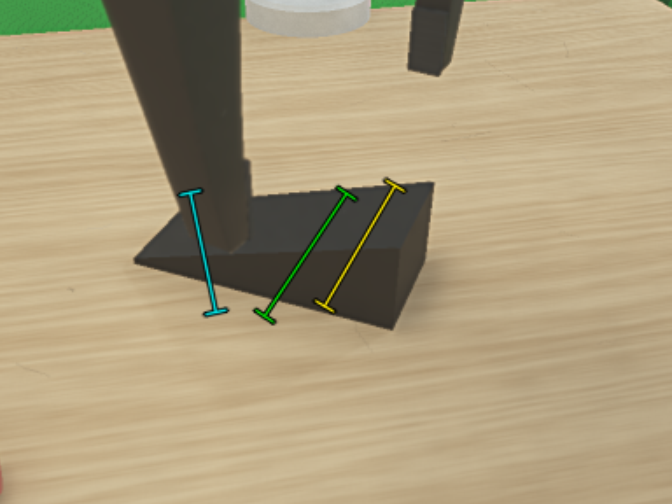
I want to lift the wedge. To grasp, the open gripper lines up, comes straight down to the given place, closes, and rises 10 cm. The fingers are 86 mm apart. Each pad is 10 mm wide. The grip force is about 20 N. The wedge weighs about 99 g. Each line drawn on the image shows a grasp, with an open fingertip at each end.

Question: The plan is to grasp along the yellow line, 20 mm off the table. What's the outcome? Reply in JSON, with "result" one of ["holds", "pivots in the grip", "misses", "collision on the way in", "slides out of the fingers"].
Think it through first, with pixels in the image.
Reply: Open fingertips: (324, 306) and (395, 185)
Way in: clear.
The fingers overlap it by 14 mm from their tips.
Width at the pads: 46 mm
Once gripped, the pads press on it head-on.
Weight: about 99 g
Center of mass: (315, 245), 19 mm horizontally from the middle of where it's gripped
The pads can hold that.
Answer: {"result": "holds"}
